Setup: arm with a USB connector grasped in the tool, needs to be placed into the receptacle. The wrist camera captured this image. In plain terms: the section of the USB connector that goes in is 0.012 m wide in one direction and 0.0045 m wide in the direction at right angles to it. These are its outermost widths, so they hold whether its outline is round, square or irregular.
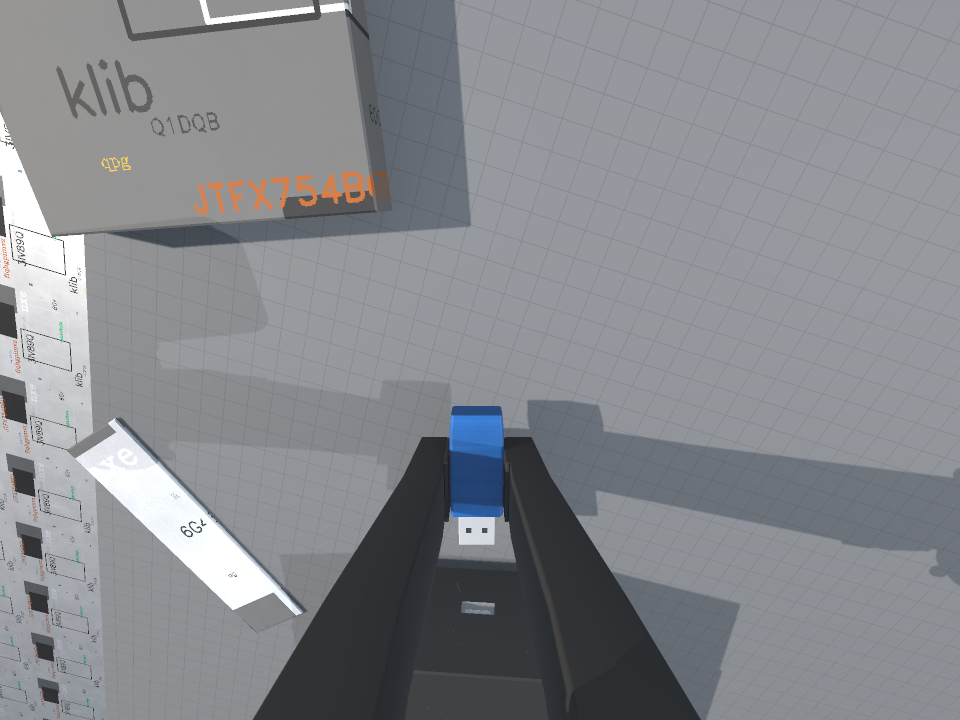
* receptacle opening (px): [477, 608]
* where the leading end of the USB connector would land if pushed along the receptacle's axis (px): [475, 611]
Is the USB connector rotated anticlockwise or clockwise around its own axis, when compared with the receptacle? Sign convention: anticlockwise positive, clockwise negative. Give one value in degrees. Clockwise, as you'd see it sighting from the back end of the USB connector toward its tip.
3
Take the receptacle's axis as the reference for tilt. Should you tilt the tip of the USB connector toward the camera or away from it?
away
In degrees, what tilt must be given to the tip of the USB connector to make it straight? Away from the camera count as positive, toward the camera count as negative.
+7°
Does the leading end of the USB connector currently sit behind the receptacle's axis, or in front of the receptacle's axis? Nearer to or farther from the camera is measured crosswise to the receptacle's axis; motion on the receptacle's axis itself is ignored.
in front
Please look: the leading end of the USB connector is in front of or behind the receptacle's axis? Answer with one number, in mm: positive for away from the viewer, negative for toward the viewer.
-1.5
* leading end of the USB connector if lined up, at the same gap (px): [478, 537]
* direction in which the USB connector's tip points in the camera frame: [0.00, 0.97, 0.24]
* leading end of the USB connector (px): [476, 540]
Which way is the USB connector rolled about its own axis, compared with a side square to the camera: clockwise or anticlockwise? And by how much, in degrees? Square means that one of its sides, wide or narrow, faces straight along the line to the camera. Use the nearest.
0°
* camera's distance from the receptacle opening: 18.1 cm
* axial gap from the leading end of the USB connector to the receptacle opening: 33.6 mm
